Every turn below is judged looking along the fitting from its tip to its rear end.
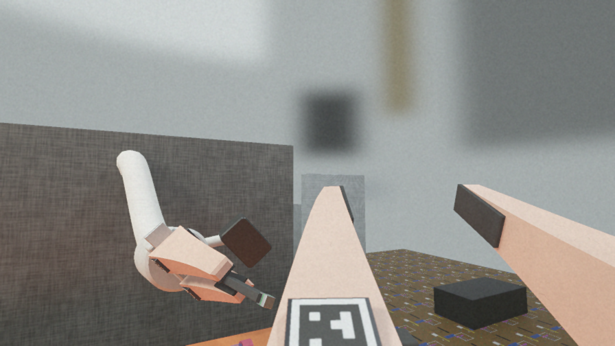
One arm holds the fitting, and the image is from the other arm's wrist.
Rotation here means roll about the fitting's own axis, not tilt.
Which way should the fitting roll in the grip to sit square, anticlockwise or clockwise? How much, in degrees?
Clockwise, 22 deg
